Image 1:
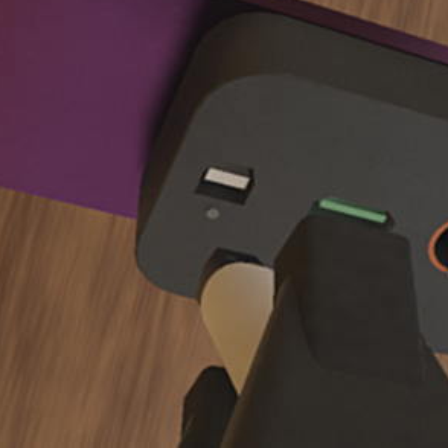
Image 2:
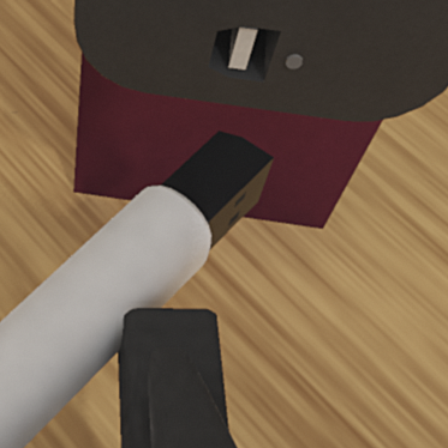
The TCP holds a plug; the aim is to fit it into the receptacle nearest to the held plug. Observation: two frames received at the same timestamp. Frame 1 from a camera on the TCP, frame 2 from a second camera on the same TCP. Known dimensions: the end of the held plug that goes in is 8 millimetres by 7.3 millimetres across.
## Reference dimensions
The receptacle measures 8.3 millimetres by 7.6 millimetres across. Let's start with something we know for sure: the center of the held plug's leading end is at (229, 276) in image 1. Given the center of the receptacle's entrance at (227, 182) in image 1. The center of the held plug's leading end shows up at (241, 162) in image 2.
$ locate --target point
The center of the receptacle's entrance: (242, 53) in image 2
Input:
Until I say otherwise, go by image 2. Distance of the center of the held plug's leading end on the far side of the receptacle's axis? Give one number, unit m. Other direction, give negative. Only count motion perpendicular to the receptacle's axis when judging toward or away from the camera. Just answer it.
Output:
-0.0002
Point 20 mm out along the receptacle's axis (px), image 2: (233, 174)
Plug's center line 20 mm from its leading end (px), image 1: (258, 321)
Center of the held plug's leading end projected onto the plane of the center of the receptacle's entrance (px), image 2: (248, 52)
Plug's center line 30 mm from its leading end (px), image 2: (66, 332)
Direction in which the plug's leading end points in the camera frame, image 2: [0.68, -0.66, 0.34]
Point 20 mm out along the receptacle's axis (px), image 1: (229, 281)
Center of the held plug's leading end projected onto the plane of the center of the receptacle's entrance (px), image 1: (227, 186)
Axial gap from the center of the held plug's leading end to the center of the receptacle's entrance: 0.0183 m
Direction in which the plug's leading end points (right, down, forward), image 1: [-0.23, -0.03, 0.97]
